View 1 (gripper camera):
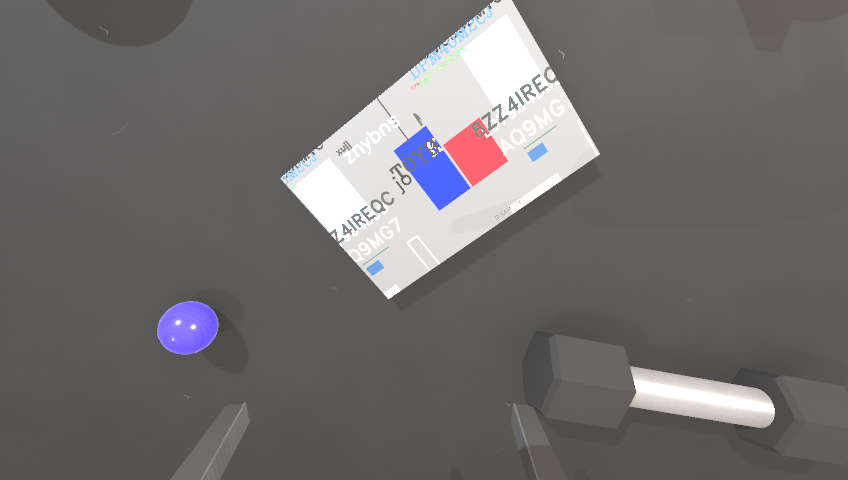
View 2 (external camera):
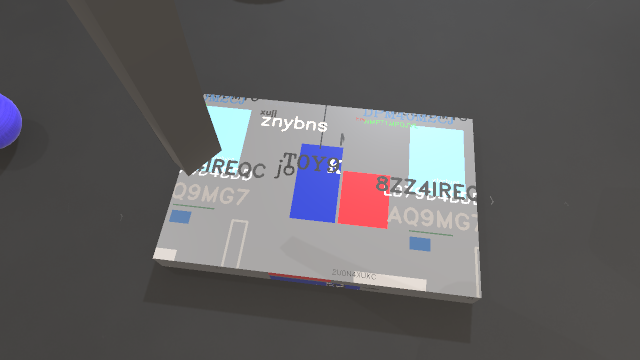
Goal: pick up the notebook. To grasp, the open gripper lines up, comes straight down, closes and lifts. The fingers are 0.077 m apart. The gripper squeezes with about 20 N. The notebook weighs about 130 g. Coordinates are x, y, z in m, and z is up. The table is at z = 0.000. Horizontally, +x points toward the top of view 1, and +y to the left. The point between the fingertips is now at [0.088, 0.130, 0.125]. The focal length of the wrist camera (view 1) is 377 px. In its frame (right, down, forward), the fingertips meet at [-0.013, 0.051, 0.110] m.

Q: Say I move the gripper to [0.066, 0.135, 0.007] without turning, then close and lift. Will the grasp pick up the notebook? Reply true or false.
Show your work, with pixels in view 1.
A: Open fingertips: [327, 288] and [455, 289]
Their height above the table: 0.007 m
Way in: clear.
The fingers overlap it by 0.005 m from their tips.
They meet a corner or a slope.
That's too steep for friction to hold.
Answer: false

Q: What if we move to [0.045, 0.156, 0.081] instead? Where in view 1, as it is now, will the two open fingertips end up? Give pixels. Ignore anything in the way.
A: [246, 409] and [421, 410]

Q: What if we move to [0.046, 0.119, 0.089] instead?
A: [326, 422] and [508, 422]
